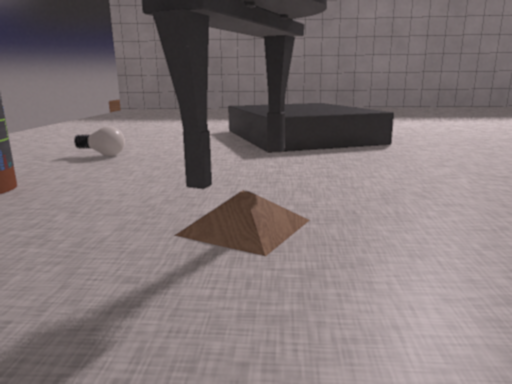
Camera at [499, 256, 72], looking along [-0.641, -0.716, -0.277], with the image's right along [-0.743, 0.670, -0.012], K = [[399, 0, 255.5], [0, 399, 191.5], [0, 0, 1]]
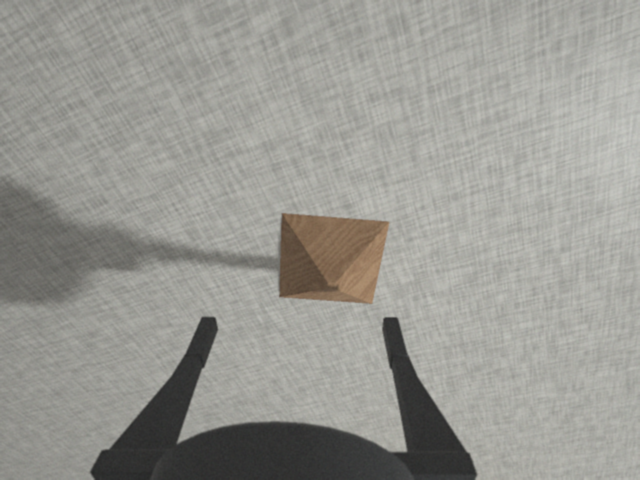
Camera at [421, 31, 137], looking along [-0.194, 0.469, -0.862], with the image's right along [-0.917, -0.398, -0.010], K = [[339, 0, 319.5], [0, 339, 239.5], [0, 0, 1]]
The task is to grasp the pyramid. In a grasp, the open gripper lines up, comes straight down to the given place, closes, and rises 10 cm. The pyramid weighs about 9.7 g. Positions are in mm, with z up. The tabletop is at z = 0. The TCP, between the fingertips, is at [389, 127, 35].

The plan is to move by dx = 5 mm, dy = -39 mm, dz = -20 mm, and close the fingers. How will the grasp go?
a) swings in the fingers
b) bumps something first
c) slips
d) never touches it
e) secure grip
d

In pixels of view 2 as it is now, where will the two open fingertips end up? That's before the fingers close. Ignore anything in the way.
[244, 219] and [411, 219]

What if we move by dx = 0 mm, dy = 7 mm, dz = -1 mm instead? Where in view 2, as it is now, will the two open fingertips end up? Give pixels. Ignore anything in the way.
[214, 331] and [374, 331]

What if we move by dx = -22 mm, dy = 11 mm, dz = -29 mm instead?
[269, 310] and [401, 310]

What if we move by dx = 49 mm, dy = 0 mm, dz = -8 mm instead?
[105, 271] and [272, 271]

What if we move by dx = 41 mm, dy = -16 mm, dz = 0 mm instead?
[119, 261] and [304, 261]

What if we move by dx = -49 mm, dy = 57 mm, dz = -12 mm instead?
[282, 403] and [406, 404]
